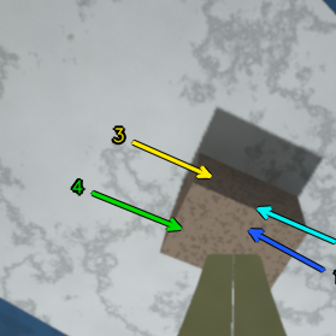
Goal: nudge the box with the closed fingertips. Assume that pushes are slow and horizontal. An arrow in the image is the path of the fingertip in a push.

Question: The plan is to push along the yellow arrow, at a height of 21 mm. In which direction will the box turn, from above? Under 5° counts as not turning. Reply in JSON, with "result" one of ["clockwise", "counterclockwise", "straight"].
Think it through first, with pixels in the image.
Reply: The push goes from (133, 142) to (209, 175).
In the image, it goes mostly right.
The center of mass is at (233, 222).
The push's line passes above the center of mass.
Pushing right, above the center of mass, turns it clockwise.
Answer: {"result": "clockwise"}
